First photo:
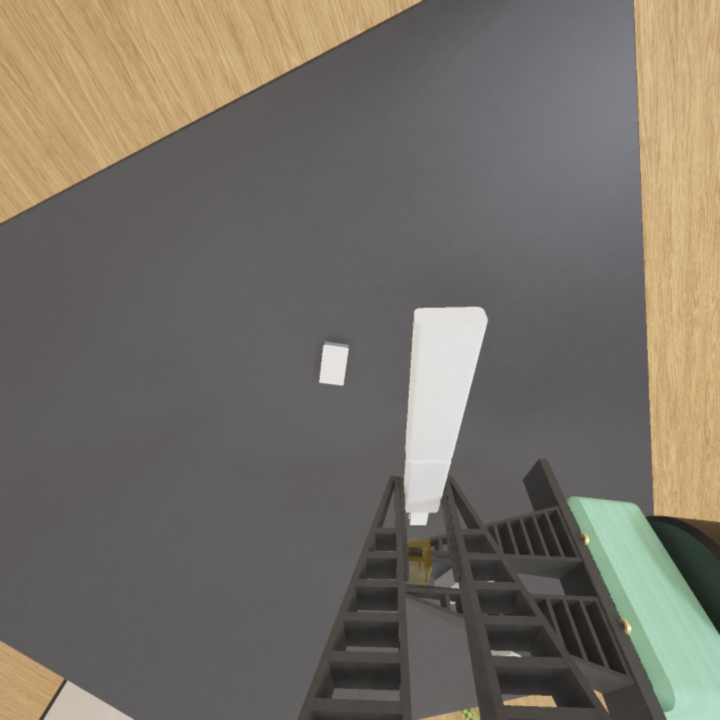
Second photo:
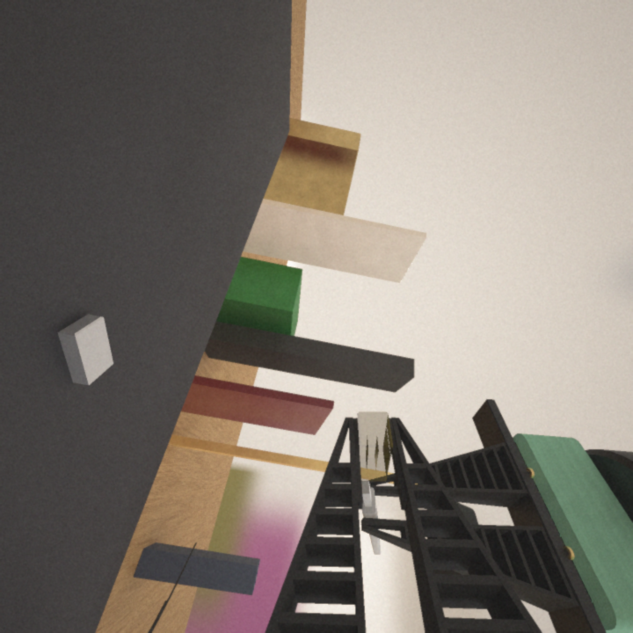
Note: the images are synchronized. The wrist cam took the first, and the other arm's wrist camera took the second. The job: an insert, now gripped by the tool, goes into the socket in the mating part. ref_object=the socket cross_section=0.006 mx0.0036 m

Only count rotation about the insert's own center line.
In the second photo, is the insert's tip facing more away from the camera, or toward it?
toward
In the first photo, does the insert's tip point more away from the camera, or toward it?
away
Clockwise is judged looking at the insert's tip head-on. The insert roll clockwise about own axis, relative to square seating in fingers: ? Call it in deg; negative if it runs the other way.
1
